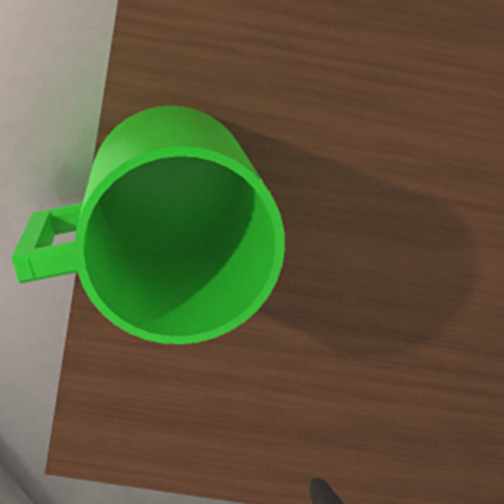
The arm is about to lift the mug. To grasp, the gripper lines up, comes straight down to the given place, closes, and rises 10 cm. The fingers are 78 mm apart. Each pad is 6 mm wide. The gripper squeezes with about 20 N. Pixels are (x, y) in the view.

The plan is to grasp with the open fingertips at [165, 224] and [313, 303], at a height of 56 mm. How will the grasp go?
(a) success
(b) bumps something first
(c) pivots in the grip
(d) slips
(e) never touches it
a
